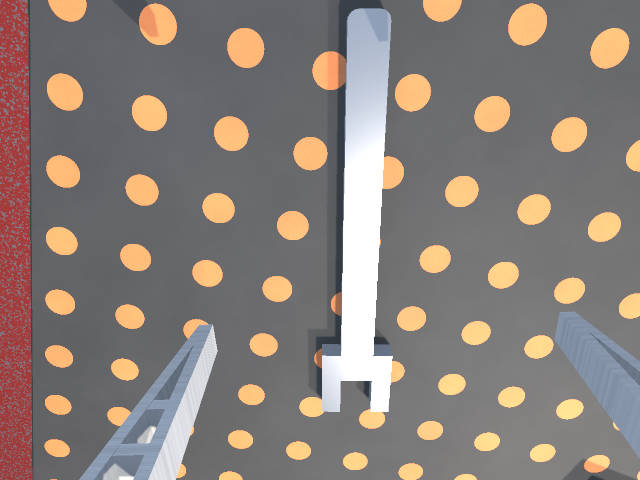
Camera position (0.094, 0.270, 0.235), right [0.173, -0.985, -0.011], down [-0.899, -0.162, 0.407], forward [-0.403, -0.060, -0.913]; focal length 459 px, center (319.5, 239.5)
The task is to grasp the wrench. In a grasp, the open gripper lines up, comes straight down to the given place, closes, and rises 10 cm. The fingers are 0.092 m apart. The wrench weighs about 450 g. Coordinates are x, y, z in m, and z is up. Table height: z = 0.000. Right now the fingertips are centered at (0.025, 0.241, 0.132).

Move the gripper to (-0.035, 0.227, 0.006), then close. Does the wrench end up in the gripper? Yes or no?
Yes

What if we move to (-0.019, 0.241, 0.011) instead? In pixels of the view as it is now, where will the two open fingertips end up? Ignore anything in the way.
(257, 270) and (424, 264)

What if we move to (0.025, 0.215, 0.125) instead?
(309, 337) and (633, 326)

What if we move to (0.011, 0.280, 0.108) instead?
(110, 310) and (392, 300)
